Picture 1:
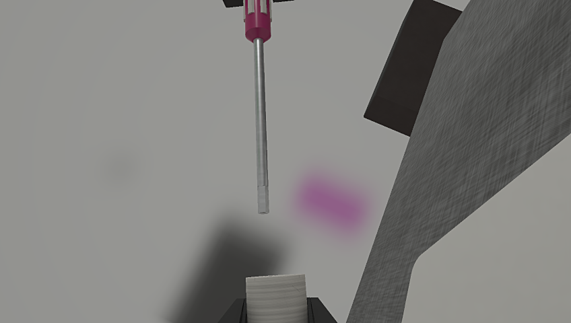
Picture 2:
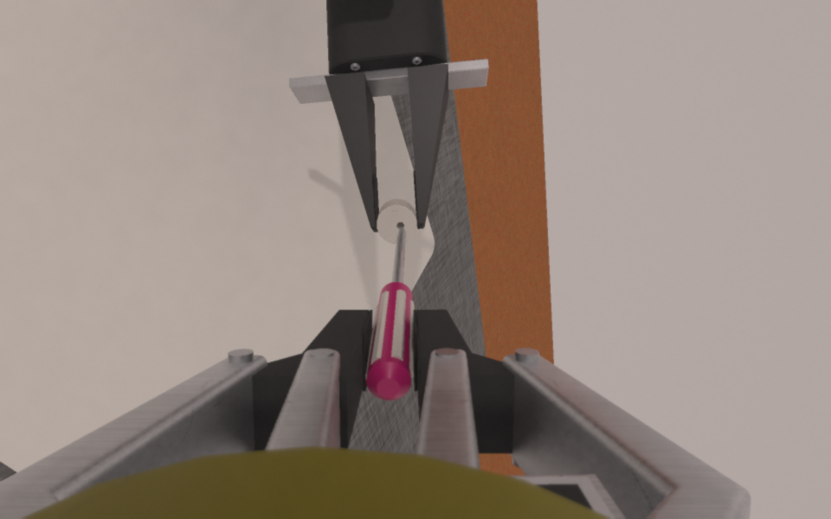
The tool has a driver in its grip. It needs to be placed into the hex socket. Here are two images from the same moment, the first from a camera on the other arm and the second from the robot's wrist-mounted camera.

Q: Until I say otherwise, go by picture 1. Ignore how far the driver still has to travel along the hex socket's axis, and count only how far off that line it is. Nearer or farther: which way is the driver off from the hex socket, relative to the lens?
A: Nearer
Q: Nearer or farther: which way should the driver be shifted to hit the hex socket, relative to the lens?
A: Farther
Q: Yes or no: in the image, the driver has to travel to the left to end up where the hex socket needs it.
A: No
